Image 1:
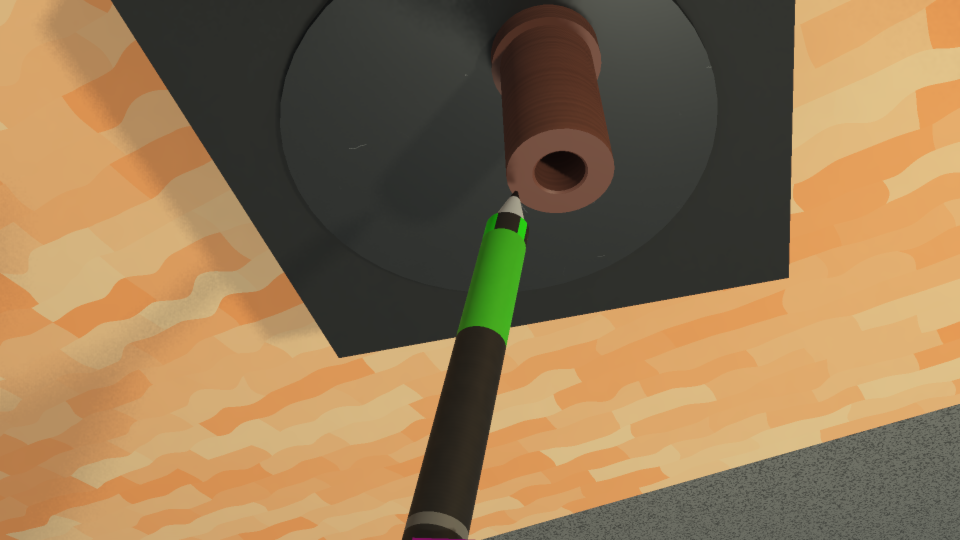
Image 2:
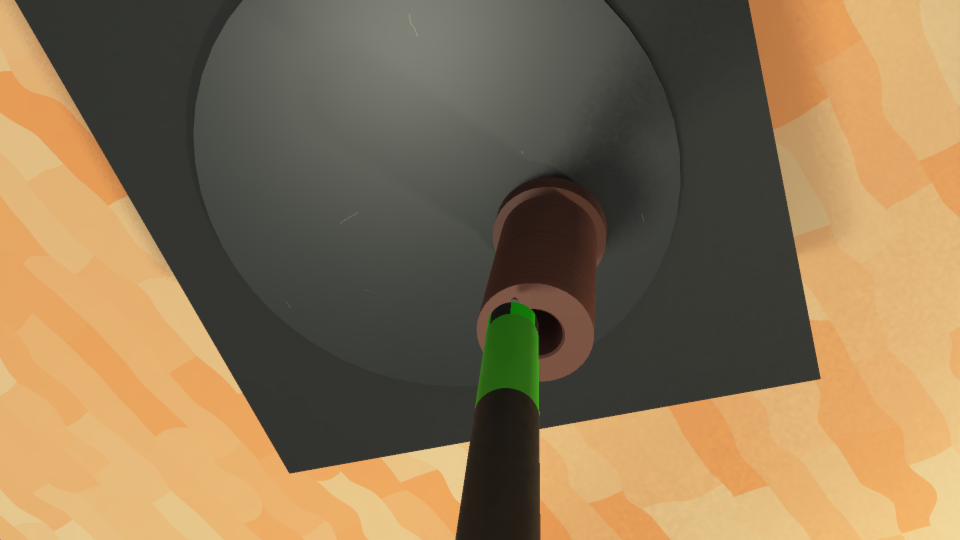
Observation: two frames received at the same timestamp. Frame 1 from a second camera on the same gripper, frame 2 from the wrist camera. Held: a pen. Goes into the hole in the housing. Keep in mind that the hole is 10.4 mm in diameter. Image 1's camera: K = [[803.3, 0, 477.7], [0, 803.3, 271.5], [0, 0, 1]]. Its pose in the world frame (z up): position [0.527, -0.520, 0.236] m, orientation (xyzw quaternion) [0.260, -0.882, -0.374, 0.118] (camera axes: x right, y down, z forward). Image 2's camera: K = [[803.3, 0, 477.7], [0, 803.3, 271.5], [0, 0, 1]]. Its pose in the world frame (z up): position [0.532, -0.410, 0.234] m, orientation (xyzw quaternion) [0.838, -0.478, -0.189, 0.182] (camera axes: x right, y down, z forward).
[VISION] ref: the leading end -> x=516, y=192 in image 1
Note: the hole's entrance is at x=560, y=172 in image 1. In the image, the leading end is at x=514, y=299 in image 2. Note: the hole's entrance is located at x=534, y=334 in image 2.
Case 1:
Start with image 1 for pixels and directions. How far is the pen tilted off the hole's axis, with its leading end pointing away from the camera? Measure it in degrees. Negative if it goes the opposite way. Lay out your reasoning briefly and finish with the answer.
Leading end at x=516, y=192
50 mm back along its center line: x=473, y=375
If it were straight, that would be at x=530, y=396
The difference has a component of 21.0 px toward the camera
At about 3.75 px/mm, that's 21.0 / 3.75 = 5.6 mm
Its rear end leans asin(5.6 / 50) = 6° that way, so its leading end points away from the camera
Answer: 6
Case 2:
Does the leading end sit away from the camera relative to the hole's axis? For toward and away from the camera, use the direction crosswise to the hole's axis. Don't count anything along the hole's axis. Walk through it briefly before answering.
Image 1: leading end at x=516, y=192, hole at x=560, y=172
Image 2: leading end at x=514, y=299, hole at x=534, y=334
Let g be the gap along the axis, d the offset away from image 1's camera, and s the offset to the right in image 1
s ≈ -9.2 mm
In image 1 it looks 2.6 mm out along the axis: 0.64 g + 0.77 d + 0.03 s = 2.6
In image 2 it looks -4.4 mm across the axis (right is positive): -0.95 d + 0.3 s = -4.4
Solving: g = 2.4 mm, d = 1.7 mm
Answer: yes
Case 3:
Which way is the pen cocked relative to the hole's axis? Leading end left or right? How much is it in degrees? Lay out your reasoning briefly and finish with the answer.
Leading end at x=516, y=192
50 mm back along its center line: x=473, y=375
If it were straight, that would be at x=530, y=396
The difference has a component of 53.3 px left
At about 6.31 px/mm, that's 53.3 / 6.31 = 8.4 mm
Its rear end leans asin(8.4 / 50) = 10° that way, so its leading end points right
Answer: 10° right
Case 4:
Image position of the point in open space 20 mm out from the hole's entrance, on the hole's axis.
x=569, y=241
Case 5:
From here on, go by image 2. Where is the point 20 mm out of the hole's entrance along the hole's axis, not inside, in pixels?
x=524, y=401
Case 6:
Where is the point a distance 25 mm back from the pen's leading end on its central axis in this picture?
x=510, y=358
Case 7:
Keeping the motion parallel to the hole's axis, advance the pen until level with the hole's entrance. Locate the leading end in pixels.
x=516, y=292
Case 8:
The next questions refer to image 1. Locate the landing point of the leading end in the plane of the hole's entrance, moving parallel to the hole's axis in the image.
x=515, y=184
